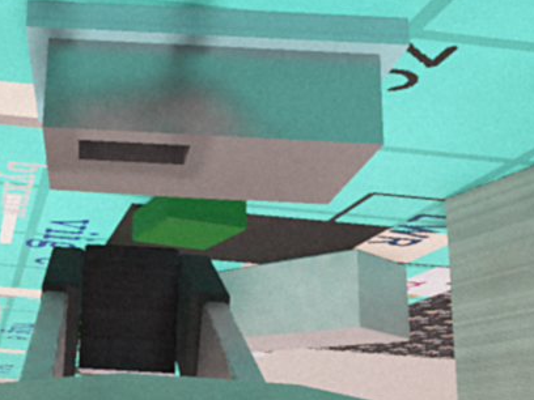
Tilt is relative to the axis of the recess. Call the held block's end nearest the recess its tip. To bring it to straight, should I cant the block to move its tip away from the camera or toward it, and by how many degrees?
Tip away from the camera, 2°
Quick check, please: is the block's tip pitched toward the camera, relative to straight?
Yes
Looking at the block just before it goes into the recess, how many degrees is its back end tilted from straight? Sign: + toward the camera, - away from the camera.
-2°
